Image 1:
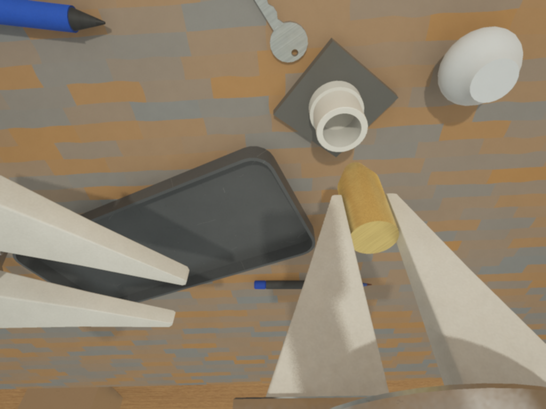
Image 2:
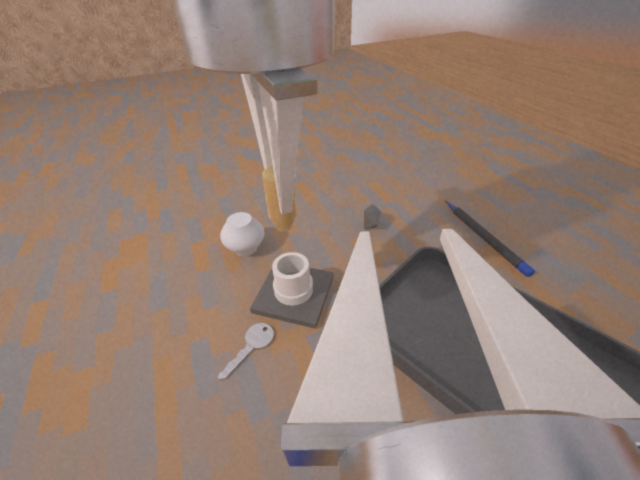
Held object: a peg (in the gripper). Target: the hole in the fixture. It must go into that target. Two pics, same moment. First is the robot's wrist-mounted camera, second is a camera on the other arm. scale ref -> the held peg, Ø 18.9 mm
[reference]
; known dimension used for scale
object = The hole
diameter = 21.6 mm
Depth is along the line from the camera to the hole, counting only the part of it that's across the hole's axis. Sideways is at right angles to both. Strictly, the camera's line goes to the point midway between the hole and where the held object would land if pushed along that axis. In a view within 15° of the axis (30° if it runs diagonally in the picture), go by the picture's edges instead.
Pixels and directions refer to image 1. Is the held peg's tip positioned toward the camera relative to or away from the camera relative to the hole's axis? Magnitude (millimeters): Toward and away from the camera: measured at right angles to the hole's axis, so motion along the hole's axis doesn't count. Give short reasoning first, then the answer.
Image 1: tip at (353, 170), hole at (342, 131)
Image 2: tip at (284, 227), hole at (290, 264)
Let g be the gap along the axis, d the offset away from image 1's camera, and s the offset to the right in image 1
s ≈ 0.1 mm
In image 1 it looks 19.4 mm out along the axis: 0.53 g + 0.85 d = 19.4
In image 2 it looks -1.1 mm across the axis (right is positive): 0.84 d - 0.54 s = -1.1
Solving: g = 38.6 mm, d = -1.2 mm
Answer: toward, 1.2 mm

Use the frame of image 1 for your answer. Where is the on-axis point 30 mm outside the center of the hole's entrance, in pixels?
(351, 162)

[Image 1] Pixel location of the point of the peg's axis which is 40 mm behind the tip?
(372, 232)

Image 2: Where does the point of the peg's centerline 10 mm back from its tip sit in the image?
(282, 215)

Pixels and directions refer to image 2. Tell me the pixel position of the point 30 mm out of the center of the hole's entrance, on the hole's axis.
(286, 235)

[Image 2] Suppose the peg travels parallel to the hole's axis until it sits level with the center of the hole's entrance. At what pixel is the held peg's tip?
(289, 265)

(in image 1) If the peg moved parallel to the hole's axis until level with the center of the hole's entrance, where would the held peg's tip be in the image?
(341, 129)
